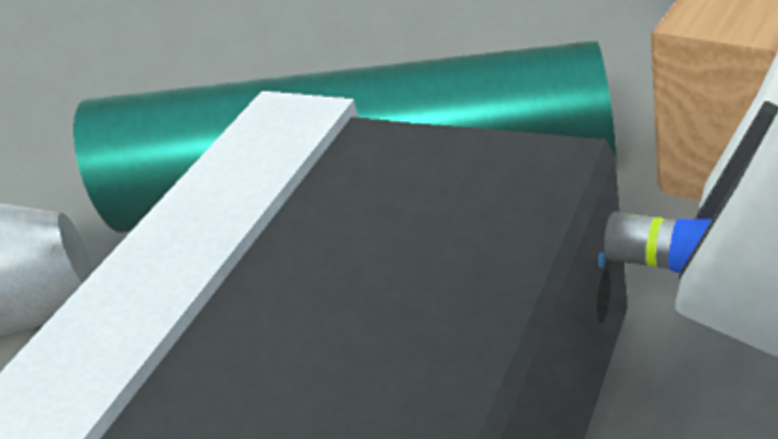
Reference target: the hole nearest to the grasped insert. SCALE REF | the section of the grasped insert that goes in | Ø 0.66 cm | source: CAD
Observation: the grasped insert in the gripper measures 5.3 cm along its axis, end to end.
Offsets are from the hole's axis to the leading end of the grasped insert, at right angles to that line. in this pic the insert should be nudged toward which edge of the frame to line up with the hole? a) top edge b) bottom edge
b
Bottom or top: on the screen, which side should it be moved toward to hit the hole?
bottom
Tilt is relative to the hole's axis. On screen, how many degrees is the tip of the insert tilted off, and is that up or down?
2°, up
